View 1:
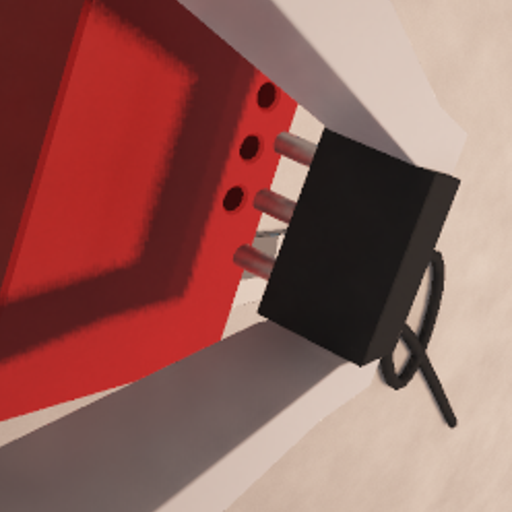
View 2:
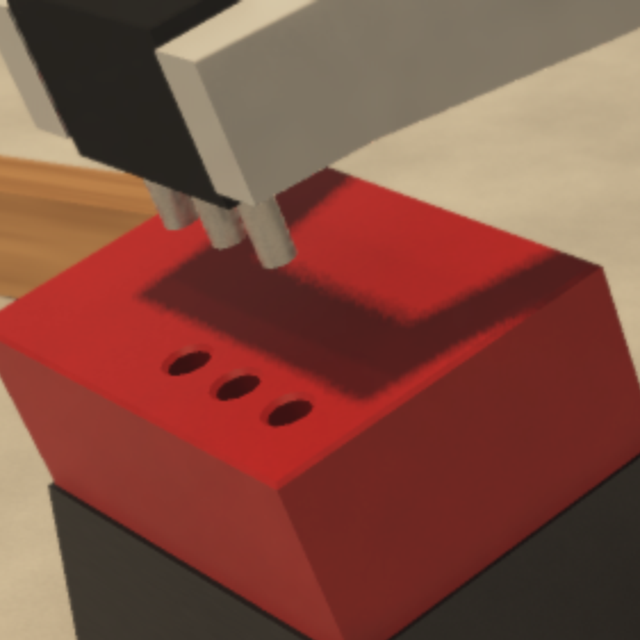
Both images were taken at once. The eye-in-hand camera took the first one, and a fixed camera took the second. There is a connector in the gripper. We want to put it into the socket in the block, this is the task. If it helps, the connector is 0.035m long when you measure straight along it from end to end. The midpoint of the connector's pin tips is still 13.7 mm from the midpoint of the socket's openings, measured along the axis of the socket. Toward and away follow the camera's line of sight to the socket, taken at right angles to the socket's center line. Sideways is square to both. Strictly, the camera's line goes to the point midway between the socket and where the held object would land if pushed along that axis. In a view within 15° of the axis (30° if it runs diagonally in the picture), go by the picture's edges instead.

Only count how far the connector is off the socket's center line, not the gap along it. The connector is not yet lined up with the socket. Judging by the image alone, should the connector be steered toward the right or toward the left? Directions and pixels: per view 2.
Toward the left

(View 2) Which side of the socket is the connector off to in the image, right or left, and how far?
Right, 6 mm

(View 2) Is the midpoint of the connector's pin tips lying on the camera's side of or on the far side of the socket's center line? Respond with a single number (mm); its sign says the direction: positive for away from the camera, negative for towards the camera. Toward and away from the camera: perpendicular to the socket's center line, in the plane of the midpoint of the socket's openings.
11

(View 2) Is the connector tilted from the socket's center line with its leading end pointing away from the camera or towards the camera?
towards
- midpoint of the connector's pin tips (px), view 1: (261, 199)
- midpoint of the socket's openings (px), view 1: (252, 148)
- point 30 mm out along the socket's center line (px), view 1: (368, 195)
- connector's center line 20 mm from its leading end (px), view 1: (345, 238)
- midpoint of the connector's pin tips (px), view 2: (229, 239)
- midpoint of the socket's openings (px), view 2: (236, 383)
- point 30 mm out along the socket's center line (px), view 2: (144, 177)
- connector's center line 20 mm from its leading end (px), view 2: (167, 97)
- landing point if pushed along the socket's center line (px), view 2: (267, 328)
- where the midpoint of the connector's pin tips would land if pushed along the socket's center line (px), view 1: (207, 176)

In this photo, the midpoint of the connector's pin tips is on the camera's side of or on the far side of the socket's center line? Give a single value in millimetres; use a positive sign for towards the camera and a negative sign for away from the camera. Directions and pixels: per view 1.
9

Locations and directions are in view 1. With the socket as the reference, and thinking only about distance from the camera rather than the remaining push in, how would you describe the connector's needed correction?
Further from the camera
